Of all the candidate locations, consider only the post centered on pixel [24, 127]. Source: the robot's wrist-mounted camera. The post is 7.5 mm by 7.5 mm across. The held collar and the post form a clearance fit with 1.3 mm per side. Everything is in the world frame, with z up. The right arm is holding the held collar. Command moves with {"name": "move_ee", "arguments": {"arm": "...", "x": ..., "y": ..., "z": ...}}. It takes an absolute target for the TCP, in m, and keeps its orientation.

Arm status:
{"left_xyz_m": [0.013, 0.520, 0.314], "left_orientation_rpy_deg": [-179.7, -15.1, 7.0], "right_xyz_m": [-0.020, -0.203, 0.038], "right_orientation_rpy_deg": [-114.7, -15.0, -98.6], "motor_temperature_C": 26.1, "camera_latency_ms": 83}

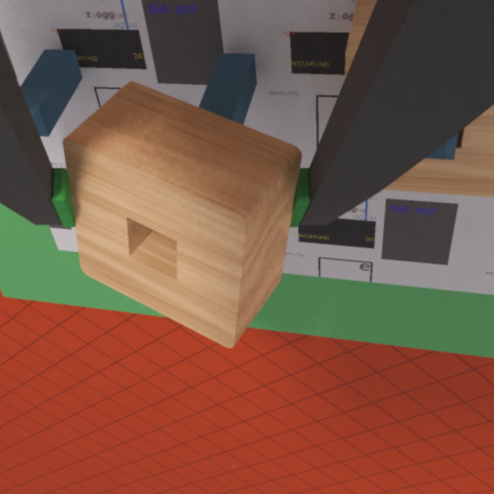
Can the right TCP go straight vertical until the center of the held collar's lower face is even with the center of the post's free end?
{"name": "move_ee", "arguments": {"arm": "right", "x": -0.020, "y": -0.203, "z": 0.023}}
